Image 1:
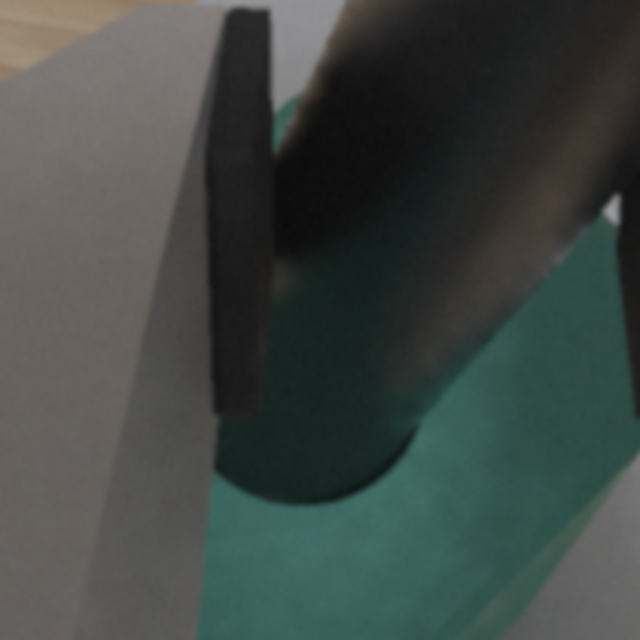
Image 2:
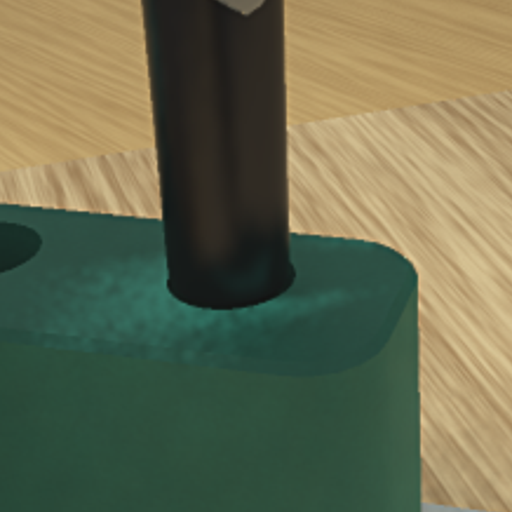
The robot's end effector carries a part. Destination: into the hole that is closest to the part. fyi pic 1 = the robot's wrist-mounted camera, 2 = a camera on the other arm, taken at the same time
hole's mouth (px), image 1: [301, 383]
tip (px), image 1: [298, 381]
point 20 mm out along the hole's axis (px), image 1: [317, 301]
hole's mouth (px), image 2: [231, 277]
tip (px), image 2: [229, 269]
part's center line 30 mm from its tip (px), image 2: [215, 45]
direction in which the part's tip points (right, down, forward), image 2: [-0.07, 0.80, 0.60]
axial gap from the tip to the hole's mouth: 0.0010 m
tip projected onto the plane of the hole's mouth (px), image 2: [230, 276]
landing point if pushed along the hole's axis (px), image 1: [298, 384]
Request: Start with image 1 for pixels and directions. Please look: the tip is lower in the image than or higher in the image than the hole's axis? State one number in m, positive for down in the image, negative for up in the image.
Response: 0.0001
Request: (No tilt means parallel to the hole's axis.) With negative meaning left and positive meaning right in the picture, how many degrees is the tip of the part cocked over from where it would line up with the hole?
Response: -6°
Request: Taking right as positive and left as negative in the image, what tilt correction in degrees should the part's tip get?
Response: 6°
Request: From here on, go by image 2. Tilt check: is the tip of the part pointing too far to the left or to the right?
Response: left
